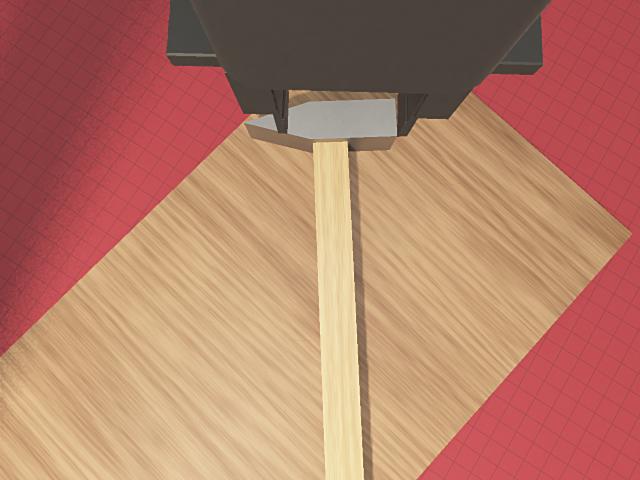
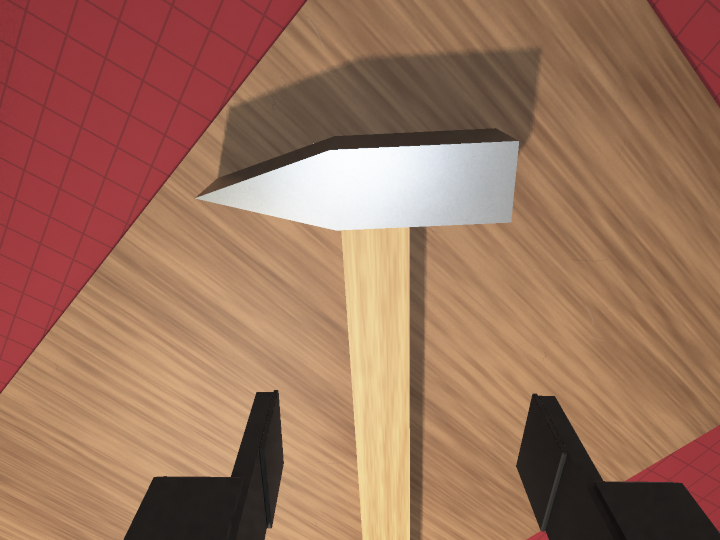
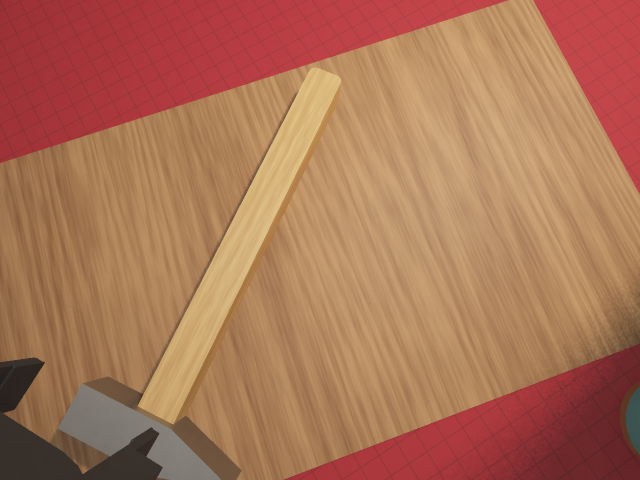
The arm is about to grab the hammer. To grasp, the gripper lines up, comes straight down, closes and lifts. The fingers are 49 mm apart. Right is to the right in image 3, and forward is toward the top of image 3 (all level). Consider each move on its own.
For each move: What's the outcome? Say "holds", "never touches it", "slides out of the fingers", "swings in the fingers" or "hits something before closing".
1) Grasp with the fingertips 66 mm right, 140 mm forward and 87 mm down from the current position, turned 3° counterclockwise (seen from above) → swings in the fingers
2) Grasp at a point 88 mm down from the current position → holds
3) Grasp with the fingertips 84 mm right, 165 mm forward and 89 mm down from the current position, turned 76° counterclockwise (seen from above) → hits something before closing
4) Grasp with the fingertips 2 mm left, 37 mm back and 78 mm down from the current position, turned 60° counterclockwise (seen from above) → holds
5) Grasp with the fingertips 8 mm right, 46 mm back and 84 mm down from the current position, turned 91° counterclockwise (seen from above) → holds
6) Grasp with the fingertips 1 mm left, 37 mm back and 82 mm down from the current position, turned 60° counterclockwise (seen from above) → holds
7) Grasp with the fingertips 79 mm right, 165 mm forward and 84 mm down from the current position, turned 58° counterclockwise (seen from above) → hits something before closing
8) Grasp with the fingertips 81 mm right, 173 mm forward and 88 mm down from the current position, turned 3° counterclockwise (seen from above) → swings in the fingers
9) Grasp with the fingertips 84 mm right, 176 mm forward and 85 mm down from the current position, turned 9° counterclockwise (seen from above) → swings in the fingers
